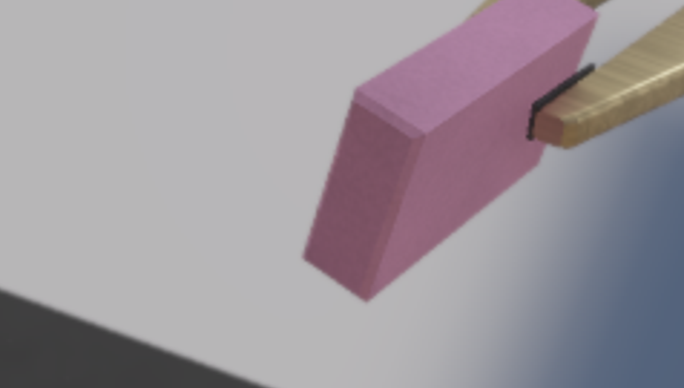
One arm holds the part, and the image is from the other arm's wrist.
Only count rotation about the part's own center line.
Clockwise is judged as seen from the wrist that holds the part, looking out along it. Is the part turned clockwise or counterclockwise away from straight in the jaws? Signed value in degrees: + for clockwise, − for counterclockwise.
-12
